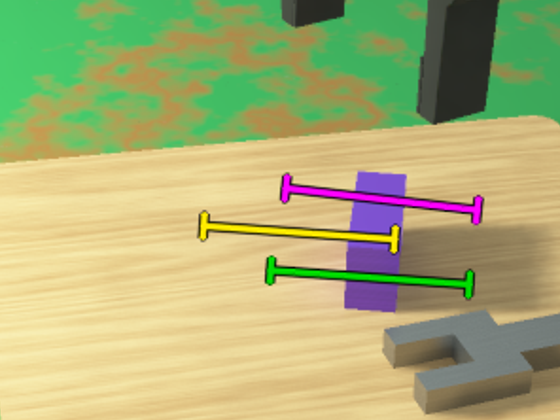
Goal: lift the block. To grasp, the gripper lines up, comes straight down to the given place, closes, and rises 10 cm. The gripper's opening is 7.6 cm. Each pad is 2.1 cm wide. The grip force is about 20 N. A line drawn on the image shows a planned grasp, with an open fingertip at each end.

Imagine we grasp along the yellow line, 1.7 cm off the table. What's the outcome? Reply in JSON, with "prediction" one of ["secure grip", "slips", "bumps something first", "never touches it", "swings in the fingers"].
{"prediction": "bumps something first"}
